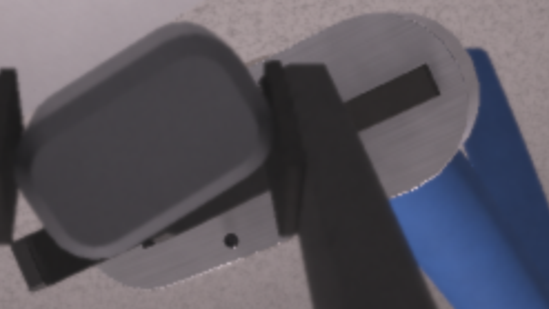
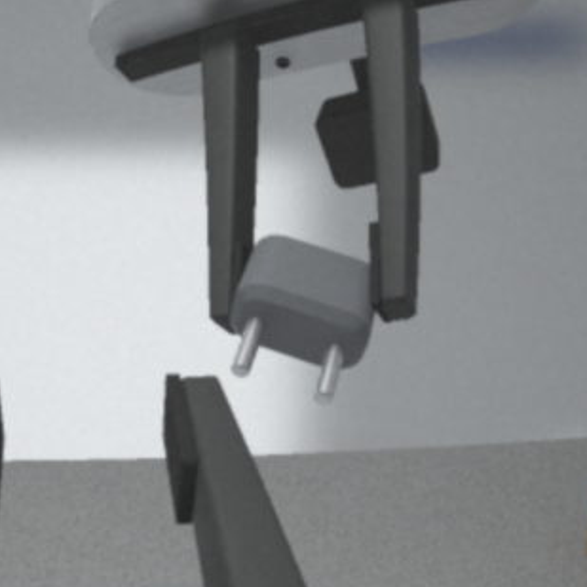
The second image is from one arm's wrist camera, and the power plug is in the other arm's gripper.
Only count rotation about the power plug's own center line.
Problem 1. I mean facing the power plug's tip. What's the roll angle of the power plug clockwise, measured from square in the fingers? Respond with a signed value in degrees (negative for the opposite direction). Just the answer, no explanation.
+31

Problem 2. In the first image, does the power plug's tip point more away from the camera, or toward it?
away

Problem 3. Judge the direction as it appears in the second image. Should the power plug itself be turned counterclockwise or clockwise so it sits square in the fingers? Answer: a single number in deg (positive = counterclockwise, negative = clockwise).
+31

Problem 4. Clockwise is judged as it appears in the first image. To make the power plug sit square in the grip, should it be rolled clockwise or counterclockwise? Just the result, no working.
clockwise

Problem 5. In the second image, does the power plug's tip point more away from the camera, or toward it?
toward
